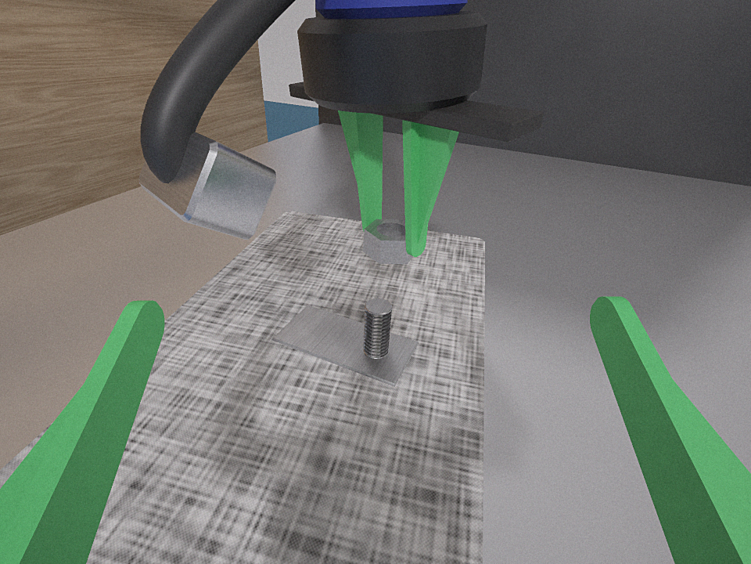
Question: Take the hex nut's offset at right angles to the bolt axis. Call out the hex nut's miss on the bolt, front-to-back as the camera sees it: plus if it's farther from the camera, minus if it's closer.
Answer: +9.1 mm

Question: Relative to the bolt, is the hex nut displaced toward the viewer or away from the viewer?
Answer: Away from the viewer

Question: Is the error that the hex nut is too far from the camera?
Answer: Yes

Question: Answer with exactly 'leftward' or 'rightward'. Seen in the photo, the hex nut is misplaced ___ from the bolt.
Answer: rightward

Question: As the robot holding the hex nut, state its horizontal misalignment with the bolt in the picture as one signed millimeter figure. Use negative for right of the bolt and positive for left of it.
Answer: -4.3 mm
